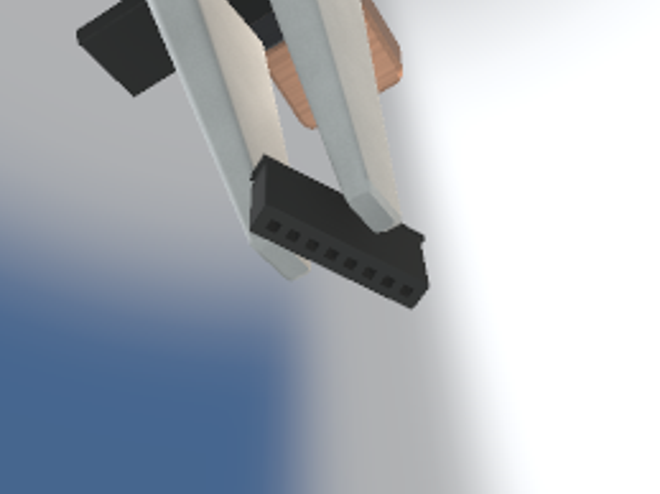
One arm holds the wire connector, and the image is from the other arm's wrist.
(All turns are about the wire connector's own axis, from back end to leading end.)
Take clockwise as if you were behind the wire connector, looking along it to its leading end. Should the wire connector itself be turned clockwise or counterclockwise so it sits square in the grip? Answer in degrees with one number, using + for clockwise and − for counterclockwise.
-28

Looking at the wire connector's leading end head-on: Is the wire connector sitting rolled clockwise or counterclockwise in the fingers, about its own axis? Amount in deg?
28 deg counterclockwise

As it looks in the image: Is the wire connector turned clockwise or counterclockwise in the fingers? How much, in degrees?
28 deg counterclockwise
